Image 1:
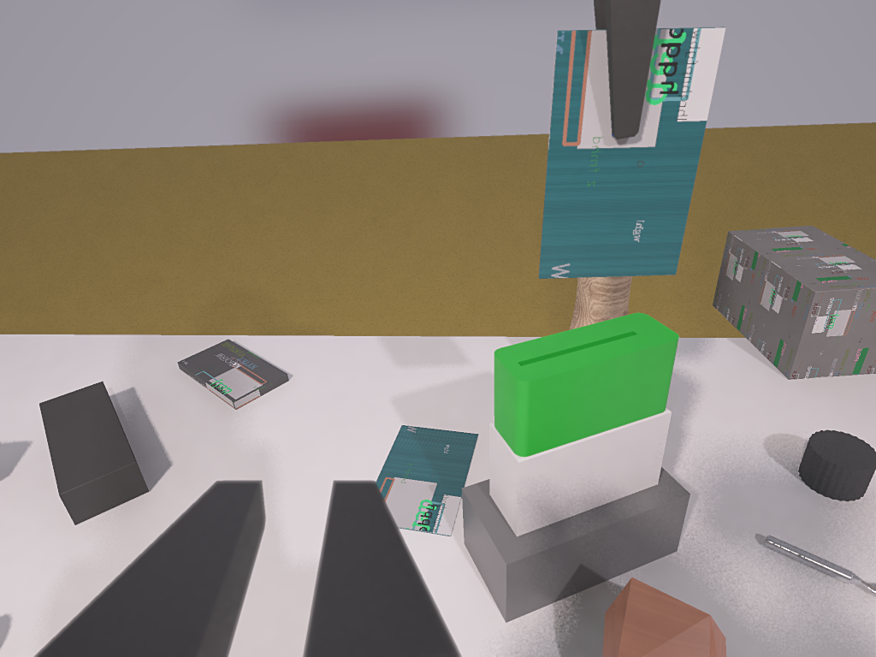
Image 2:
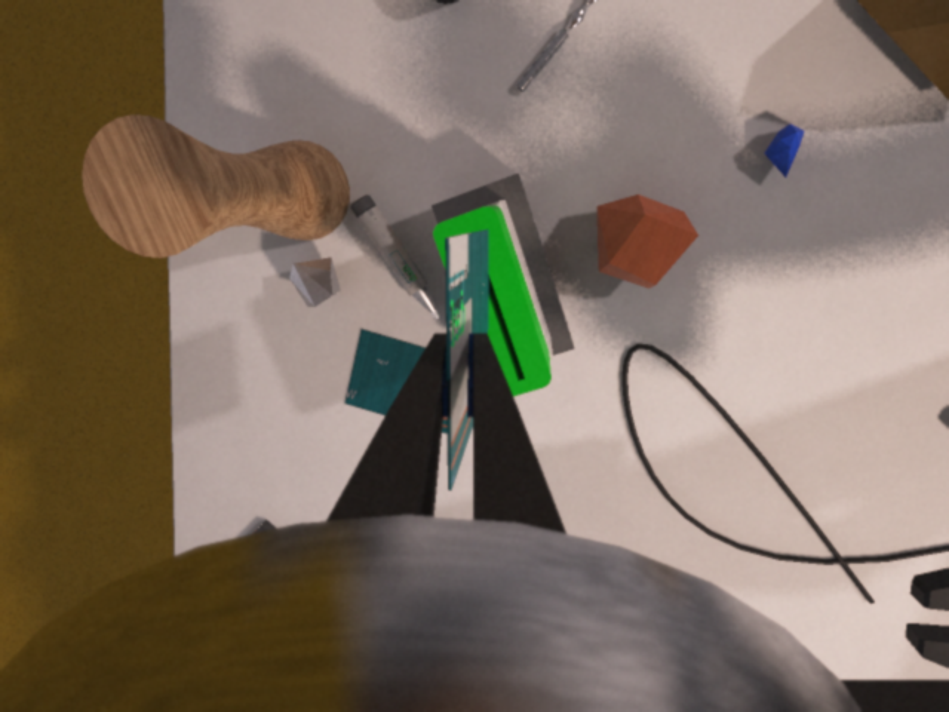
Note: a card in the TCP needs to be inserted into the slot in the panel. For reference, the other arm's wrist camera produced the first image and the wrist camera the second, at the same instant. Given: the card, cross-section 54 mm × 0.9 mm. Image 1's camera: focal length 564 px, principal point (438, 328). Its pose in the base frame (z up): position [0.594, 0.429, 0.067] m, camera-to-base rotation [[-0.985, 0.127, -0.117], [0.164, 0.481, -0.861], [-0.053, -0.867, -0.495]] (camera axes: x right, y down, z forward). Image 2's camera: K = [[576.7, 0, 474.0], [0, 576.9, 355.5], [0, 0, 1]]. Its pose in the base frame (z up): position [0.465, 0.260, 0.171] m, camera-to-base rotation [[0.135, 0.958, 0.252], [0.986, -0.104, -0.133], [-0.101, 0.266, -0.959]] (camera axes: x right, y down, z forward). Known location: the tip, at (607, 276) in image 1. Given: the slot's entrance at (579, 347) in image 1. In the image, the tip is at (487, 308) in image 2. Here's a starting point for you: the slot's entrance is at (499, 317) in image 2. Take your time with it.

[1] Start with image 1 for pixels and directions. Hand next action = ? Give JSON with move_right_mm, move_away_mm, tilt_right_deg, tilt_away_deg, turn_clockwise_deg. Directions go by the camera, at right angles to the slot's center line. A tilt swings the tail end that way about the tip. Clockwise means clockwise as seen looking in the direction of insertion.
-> {"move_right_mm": -8.1, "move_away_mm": -5.5, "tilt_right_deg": -2, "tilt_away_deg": -1, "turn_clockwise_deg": -19}
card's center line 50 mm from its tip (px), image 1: (625, 145)
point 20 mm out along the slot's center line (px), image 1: (583, 305)
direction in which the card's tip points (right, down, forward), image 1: [0.02, 0.88, 0.48]
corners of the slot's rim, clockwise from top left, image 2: (473, 252), (480, 249), (525, 378), (518, 381)
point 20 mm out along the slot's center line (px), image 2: (496, 328)
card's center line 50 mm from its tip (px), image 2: (469, 336)
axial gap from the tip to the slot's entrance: 30.6 mm
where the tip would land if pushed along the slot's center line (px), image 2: (493, 294)
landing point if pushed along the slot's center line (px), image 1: (600, 343)
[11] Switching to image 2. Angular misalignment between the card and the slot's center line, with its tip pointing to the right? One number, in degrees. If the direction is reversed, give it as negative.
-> 1
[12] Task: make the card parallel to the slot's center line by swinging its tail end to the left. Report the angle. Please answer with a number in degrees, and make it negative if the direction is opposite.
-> -1
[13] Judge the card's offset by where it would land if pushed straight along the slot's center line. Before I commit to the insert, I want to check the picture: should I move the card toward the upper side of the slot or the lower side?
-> Move it toward the lower side in the picture.
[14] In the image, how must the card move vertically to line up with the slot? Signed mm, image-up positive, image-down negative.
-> -9.4 mm
